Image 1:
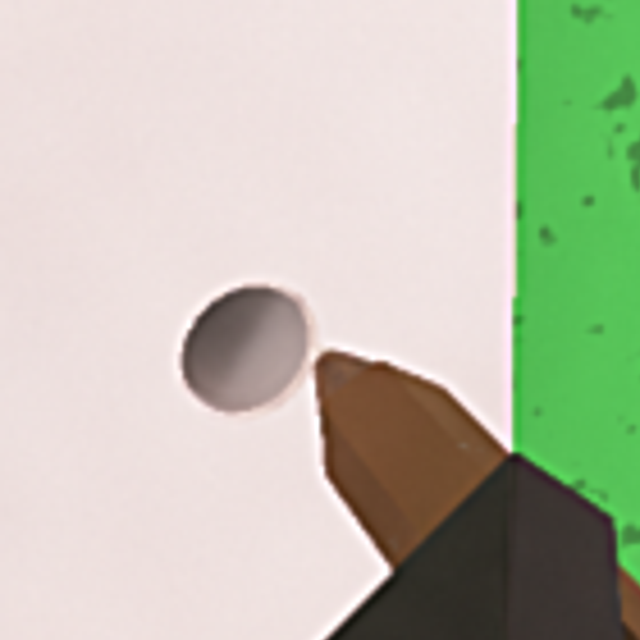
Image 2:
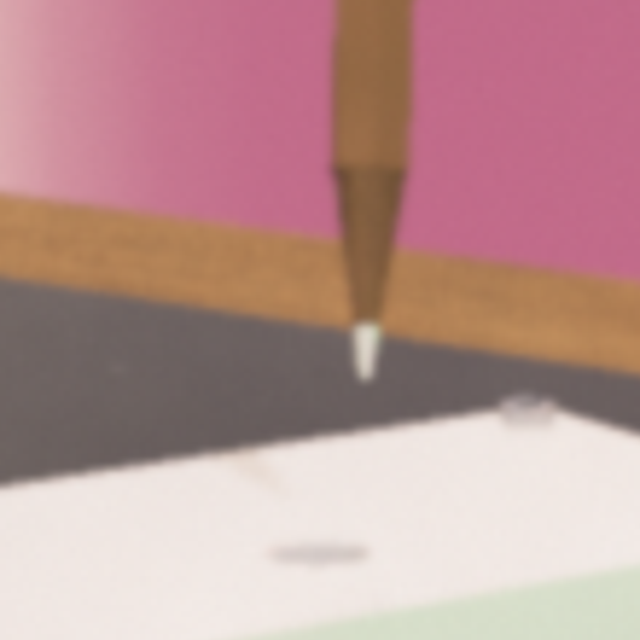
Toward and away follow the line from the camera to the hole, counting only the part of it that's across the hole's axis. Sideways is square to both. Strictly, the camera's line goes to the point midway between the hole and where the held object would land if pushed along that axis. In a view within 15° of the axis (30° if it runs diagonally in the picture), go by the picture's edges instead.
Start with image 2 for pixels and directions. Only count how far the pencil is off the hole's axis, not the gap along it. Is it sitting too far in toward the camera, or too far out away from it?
Too far out away from it

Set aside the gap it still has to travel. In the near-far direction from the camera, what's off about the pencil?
It's too far from the camera.

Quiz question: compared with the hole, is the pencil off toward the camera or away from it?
Away from it

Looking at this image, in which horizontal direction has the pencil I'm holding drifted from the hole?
To the right.

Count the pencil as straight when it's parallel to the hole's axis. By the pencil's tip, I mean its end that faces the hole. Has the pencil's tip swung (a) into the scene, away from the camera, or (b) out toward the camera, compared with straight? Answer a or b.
b

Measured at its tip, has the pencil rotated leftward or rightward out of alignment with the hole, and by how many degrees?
Leftward, 2.0°

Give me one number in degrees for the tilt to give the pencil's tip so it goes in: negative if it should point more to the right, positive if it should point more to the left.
-2.0°

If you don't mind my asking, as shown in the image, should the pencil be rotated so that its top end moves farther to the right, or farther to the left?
Its top end should move 2.0° farther to the left.
